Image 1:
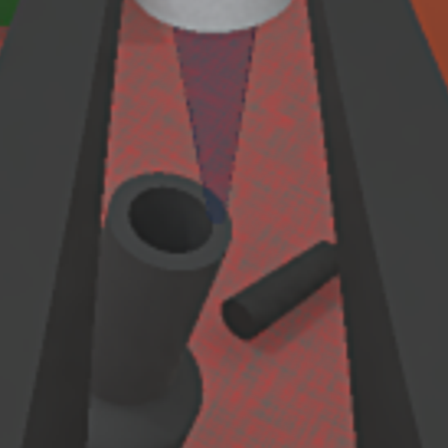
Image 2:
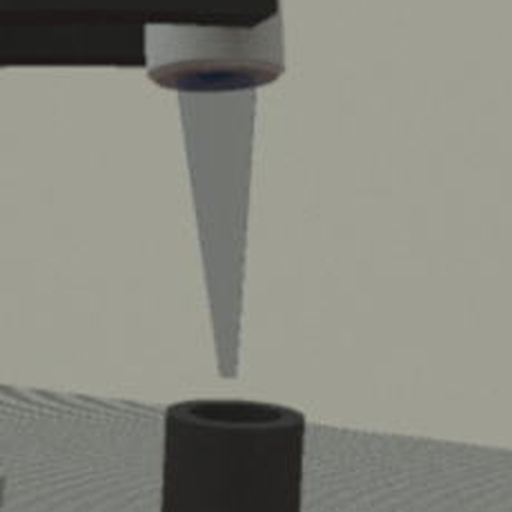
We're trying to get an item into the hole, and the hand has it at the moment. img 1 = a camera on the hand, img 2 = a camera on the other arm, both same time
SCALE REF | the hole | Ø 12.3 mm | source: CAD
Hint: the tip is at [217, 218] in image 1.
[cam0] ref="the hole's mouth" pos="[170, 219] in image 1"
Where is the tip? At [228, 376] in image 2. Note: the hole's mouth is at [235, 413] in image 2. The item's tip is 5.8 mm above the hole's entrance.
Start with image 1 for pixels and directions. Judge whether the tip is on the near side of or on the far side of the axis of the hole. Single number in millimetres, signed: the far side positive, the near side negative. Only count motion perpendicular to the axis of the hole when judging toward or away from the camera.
-2

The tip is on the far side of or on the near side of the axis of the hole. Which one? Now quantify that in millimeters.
2 mm to the near side

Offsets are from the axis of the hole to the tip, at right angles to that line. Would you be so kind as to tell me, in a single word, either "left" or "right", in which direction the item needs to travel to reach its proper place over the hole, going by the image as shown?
left

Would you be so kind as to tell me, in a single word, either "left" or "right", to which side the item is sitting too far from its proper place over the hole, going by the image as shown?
right

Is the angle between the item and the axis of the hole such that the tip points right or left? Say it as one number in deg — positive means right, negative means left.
14
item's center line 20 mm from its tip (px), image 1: [215, 111]
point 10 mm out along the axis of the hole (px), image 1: [186, 173]
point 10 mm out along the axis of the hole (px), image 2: [238, 336]
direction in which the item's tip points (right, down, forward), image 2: [0.04, 0.96, -0.26]
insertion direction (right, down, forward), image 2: [-0.05, 1.00, -0.03]
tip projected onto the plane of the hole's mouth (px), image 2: [226, 422]
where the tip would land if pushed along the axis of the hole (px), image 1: [207, 244]

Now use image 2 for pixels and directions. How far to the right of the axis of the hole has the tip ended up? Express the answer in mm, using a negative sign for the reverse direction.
-1

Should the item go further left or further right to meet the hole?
right
